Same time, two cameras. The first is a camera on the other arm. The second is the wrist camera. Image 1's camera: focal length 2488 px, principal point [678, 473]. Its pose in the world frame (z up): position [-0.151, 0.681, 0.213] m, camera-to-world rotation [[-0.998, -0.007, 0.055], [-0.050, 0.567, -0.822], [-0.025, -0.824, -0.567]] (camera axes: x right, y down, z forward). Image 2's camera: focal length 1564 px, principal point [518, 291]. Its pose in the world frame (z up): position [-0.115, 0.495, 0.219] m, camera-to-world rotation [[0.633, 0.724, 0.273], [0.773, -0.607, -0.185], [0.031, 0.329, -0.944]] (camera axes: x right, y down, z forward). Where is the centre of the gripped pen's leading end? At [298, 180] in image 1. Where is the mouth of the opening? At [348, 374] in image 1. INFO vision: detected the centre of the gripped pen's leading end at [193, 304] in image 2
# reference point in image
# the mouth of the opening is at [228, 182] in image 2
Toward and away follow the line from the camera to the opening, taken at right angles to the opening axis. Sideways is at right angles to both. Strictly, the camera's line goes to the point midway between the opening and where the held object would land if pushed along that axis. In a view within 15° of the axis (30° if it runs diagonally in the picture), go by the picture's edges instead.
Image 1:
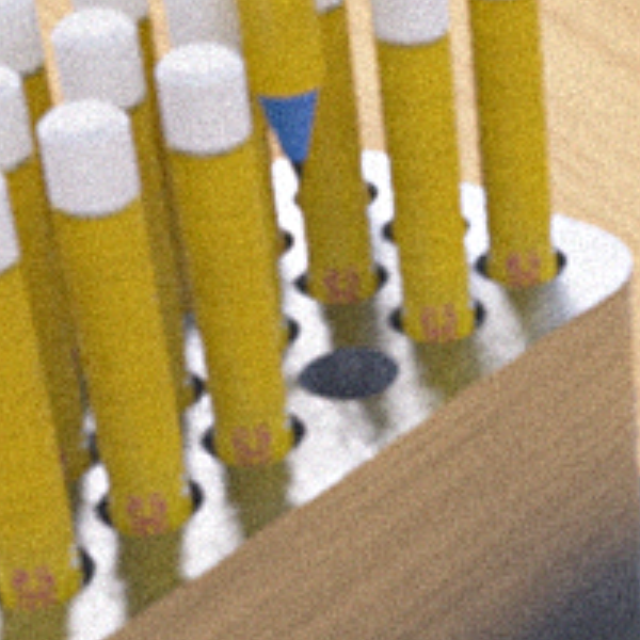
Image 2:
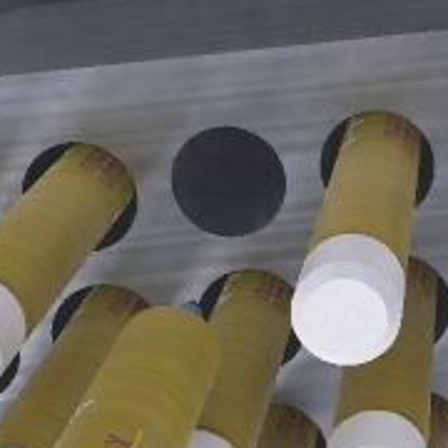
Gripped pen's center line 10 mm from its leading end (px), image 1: [287, 95]
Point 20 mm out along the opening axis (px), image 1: [330, 215]
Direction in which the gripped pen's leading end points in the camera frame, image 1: [0.03, 0.82, 0.57]
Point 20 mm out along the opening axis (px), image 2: [196, 241]
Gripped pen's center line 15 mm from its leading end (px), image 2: [161, 368]
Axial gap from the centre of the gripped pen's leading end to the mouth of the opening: 22 mm
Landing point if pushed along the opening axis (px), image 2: [229, 230]
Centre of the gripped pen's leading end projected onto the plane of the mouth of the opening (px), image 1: [320, 358]
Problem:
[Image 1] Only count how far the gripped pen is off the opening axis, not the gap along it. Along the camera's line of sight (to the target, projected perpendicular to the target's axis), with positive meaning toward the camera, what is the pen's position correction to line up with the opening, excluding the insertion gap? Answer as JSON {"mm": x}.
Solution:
{"mm": 4}
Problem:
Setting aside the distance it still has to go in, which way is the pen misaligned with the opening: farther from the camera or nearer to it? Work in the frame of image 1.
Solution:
Farther
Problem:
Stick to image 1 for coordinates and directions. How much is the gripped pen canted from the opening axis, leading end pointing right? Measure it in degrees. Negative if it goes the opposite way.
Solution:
0
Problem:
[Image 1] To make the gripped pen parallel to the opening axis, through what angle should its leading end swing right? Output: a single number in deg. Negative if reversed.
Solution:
0
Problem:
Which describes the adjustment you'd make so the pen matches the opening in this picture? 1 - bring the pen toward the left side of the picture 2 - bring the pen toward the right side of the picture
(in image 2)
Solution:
1
